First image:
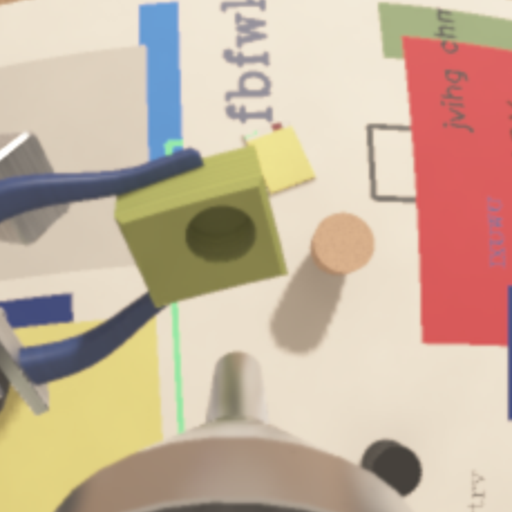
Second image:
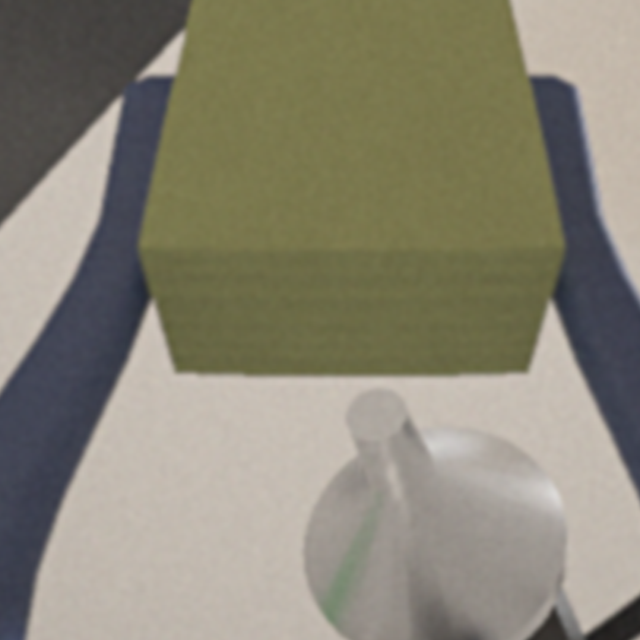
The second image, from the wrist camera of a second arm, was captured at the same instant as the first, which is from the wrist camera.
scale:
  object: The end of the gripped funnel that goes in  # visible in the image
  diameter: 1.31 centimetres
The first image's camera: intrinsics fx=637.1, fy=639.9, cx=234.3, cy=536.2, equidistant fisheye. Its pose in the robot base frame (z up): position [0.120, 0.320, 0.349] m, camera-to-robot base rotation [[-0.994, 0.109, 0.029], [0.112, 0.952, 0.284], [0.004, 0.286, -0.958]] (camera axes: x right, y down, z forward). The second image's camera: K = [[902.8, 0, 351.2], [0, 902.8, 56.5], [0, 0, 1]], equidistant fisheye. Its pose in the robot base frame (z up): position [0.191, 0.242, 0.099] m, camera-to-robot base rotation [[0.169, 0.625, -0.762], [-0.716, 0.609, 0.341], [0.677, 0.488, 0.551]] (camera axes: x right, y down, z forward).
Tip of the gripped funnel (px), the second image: [376, 414]
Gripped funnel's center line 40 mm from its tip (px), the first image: [235, 501]
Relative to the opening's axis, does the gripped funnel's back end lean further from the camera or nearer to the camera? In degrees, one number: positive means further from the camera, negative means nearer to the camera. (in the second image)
-1.4
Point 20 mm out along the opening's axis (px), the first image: [225, 276]
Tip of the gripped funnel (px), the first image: [237, 372]
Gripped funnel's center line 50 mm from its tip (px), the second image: [425, 524]
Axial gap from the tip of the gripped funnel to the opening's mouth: 56.2 mm
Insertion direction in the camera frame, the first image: [-0.08, -0.86, 0.50]
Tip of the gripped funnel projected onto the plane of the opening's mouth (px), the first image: [221, 232]
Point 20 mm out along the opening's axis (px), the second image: [374, 292]
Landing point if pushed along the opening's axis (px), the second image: [385, 192]
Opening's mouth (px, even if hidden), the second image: [377, 194]
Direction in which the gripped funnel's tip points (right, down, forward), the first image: [0.01, -0.74, 0.68]
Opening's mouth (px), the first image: [220, 235]
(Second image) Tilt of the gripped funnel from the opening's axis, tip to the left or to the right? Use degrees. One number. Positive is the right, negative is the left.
-13.3
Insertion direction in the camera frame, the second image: [0.00, -0.77, -0.63]
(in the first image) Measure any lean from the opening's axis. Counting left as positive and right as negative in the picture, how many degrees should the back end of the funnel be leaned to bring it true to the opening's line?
-4.1°
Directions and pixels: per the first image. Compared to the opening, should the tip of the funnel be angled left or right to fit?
Left.
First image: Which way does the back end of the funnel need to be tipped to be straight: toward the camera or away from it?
The back end needs to be tipped away from the camera.
